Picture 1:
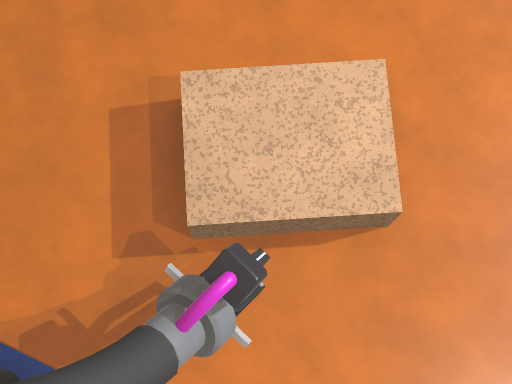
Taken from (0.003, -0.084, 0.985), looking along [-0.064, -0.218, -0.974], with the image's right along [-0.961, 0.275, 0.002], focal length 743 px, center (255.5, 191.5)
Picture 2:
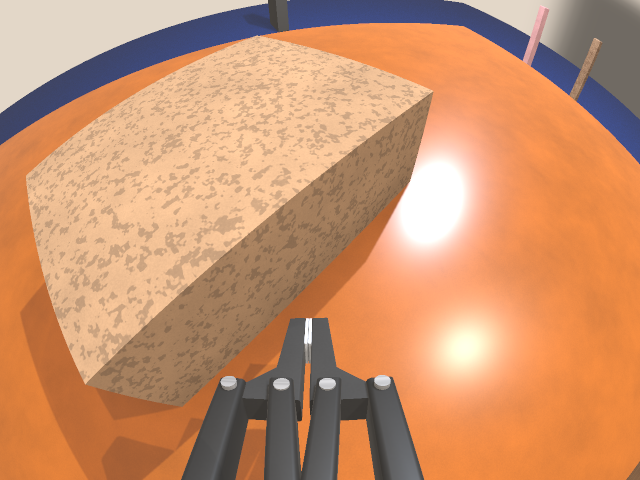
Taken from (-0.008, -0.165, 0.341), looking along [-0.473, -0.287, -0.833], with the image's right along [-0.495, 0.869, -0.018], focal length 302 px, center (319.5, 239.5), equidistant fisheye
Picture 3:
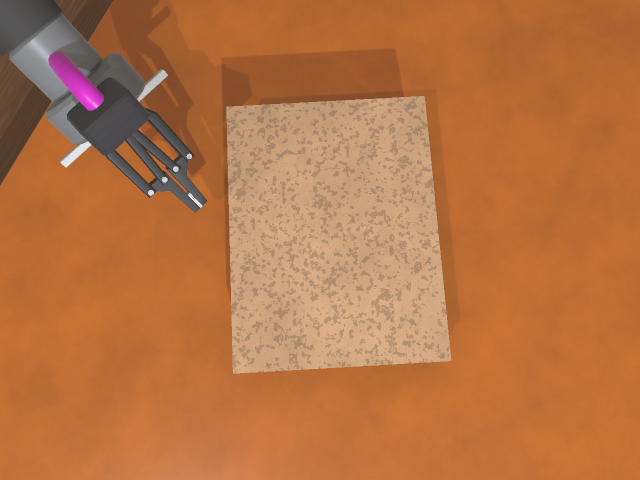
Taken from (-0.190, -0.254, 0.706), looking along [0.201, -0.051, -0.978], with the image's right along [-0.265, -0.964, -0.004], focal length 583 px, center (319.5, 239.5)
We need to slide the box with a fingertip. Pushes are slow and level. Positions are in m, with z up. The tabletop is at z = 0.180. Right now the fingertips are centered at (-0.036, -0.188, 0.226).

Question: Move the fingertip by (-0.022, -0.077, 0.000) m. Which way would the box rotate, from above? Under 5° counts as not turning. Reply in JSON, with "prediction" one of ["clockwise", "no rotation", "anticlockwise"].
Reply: {"prediction": "clockwise"}

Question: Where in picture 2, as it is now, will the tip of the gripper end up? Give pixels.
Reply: (203, 215)

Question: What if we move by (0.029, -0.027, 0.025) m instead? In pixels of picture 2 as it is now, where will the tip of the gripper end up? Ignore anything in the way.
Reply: (189, 335)
